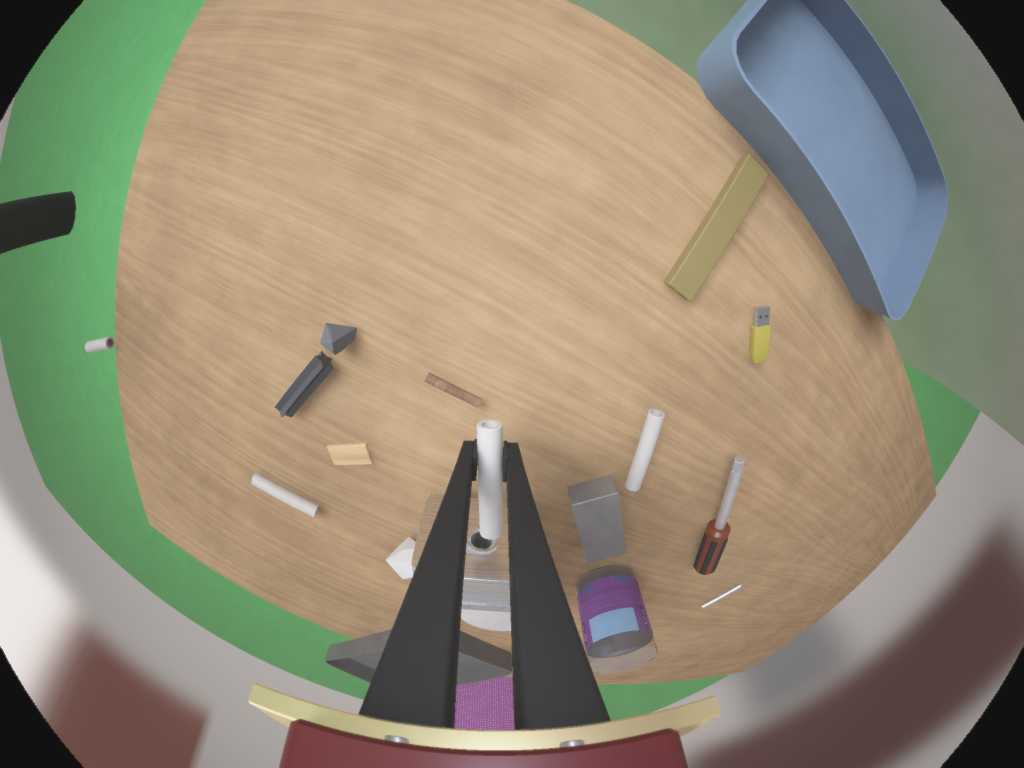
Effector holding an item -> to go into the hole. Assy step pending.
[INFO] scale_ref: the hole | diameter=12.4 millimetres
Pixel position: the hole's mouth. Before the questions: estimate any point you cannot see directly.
(482, 538)

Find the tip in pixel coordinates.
(491, 532)

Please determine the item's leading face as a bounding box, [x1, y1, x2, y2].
[480, 525, 502, 539]

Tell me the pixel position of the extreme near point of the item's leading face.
(490, 539)

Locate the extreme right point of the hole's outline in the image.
(493, 539)

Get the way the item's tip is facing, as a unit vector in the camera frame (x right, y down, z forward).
[-0.02, 0.96, 0.26]

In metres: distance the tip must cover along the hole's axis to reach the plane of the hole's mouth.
0.013 m

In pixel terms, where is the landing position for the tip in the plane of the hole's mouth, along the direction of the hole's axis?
(489, 547)

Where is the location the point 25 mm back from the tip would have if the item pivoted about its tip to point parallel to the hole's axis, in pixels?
(495, 498)

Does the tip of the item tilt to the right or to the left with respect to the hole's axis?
Right

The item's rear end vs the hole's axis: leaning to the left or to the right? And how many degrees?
6.4° left

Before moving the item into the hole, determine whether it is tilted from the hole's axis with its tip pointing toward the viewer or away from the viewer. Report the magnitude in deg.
9.7° toward

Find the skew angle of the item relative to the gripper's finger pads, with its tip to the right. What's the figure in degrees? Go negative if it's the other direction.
2.3

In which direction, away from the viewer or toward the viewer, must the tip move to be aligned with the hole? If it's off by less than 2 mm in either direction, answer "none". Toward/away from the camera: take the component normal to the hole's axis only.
Away

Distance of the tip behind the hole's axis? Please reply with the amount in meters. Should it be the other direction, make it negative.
-0.006
